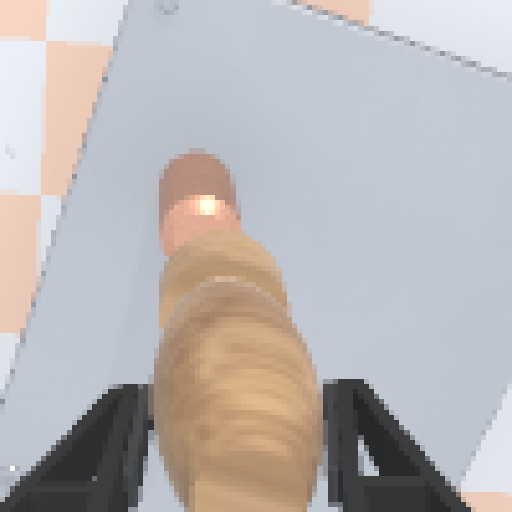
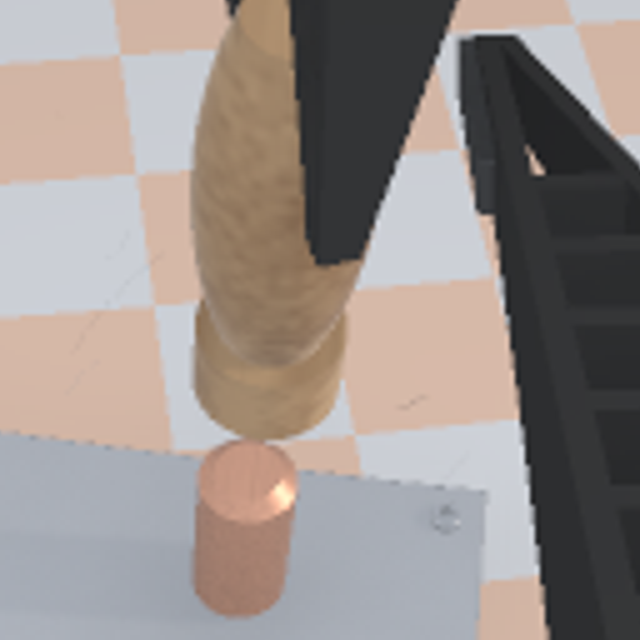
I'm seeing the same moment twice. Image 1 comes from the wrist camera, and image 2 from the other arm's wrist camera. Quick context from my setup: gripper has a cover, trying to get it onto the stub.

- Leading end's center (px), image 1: (220, 289)
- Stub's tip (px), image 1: (201, 240)
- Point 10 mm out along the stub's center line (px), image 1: (203, 263)
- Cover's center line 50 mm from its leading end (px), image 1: (244, 466)
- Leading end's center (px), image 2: (266, 380)
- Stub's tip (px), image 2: (248, 470)
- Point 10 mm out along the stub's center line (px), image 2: (253, 424)
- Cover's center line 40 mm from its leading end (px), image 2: (289, 140)
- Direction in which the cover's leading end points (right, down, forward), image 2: [0.01, 0.68, 0.73]
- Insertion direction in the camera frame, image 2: [0.01, 0.68, 0.73]
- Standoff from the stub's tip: 21.4 mm
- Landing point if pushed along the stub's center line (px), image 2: (255, 483)
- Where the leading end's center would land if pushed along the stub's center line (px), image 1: (214, 237)

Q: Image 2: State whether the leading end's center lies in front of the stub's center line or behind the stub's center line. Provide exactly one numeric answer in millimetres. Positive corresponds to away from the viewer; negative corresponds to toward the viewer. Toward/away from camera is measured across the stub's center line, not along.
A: -1.6

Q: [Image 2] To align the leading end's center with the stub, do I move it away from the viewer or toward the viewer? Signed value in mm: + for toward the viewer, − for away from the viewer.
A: -1.6

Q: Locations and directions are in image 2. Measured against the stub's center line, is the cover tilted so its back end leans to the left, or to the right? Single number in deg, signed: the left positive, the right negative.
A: 0

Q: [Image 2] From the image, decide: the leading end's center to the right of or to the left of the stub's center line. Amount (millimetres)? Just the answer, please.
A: Right, 1.0 mm

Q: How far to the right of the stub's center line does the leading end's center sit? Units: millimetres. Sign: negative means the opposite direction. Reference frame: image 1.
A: +1.9

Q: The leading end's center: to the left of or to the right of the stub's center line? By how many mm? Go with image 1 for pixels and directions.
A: Right, 1.9 mm
